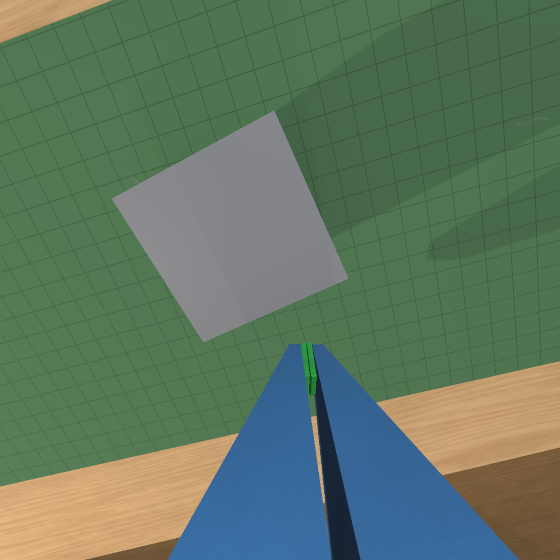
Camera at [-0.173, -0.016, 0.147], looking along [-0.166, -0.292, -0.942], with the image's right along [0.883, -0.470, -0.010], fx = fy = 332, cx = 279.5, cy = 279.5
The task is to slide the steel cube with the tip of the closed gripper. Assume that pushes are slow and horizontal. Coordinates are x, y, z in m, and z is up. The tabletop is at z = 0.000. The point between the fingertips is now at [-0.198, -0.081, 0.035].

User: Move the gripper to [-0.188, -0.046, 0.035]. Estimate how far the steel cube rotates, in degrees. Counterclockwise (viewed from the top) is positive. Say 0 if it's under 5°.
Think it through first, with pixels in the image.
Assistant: The push goes from [305, 351] to [286, 262].
In the image, it goes mostly up.
The center of mass is at [244, 224]. Projected to the push's height, it's at [241, 229].
The push's line passes right of the center of mass.
Pushing up, right of the center of mass, turns it counterclockwise.
Answer: 7

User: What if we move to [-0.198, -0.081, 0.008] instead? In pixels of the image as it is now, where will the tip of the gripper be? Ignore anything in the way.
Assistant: [301, 319]
